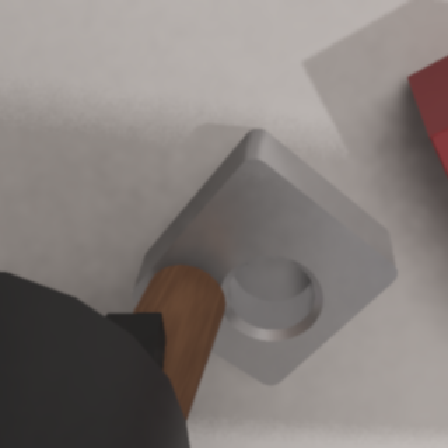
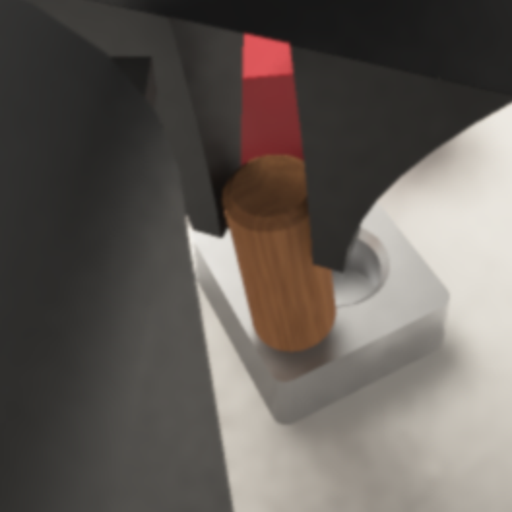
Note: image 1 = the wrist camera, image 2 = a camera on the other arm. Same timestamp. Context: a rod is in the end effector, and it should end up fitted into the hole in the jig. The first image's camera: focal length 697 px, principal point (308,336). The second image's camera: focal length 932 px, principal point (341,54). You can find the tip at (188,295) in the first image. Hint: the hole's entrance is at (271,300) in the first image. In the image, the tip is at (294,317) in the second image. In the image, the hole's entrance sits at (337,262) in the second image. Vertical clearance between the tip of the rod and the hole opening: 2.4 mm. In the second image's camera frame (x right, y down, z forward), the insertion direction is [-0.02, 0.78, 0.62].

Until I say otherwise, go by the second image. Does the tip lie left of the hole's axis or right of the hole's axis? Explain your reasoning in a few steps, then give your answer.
Tip at (294,317), hole at (337,262)
Gap along the axis ≈ 2.4 mm
Pushed straight in, it lands at (294,324)
Its miss has a component of 41.6 px left
Scale that way ≈ 4.76 px/mm
Offset = 41.6 / 4.76 = 8.7 mm
Answer: Left
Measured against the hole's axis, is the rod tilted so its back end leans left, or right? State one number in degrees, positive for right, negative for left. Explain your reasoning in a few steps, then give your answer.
Tip at (294,317)
30 mm back along its center line: (277,226)
If it were straight, that would be at (293,217)
The difference has a component of 15.0 px left
At about 5.53 px/mm, that's 15.0 / 5.53 = 2.7 mm
Its back end leans asin(2.7 / 30) = 5° that way, so its tip points right
Answer: -5
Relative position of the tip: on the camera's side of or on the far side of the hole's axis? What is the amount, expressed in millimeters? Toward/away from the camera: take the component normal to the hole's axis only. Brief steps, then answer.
The second image: tip at (294,317), hole at (337,262)
The first image: tip at (188,295), hole at (271,300)
Let g be the gap along the axis, d the offset away from the second image's camera, and s the offset to the right in the second image
s ≈ -8.7 mm
In the second image it looks -11.0 mm out along the axis: 0.63 g + 0.78 d + 0.03 s = -11.0
In the first image it looks 0.2 mm out along the axis: 0.57 g - 0.34 d + 0.75 s = 0.2
Solving: g = 2.4 mm, d = -15.7 mm
Answer: Camera's side, 15.7 mm
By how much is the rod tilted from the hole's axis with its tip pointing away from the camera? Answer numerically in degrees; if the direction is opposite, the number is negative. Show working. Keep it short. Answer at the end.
If it were straight, the rod would be seen about 36° from end-on
It's seen about 33° from end-on
Its back end leans 36 - 33 = 3° towards the camera, so its tip points away from the camera
Answer: 3
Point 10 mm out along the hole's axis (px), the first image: (269,327)
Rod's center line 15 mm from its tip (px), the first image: (171,334)
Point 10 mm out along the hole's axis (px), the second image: (338,232)
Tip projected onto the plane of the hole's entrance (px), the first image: (189,289)
